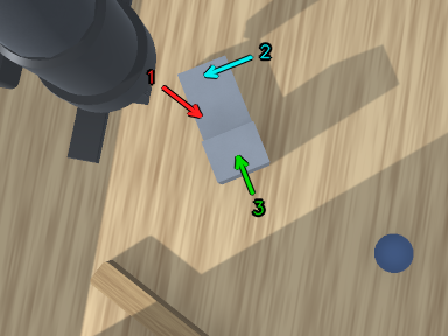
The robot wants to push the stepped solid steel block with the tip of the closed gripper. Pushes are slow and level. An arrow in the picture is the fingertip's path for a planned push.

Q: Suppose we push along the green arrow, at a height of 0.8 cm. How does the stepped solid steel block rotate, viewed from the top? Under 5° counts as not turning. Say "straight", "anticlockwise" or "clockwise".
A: straight
